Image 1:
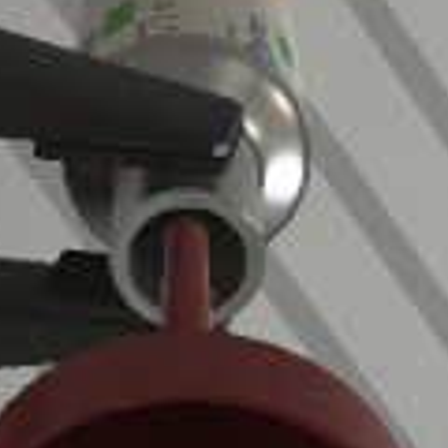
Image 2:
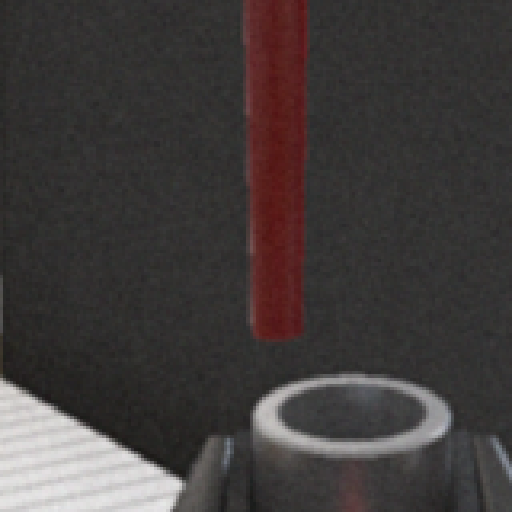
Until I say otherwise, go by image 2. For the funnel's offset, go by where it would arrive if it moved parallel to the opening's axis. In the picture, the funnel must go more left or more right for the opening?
More right
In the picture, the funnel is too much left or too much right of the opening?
Too much left
